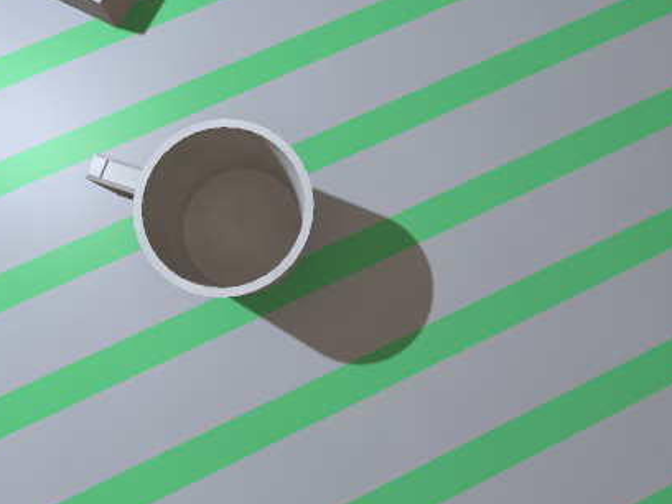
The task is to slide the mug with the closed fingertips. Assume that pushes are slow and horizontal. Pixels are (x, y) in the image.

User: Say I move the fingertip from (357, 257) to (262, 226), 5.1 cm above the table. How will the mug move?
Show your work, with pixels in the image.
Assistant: In the image, it goes mostly left.
The center of mass is at (224, 216). Projected to the push's height, it's at (218, 210).
The push's line passes through the center of mass.
Pushing left, through the center of mass, slides it with almost no turn.
Answer: It slides along with almost no turn.
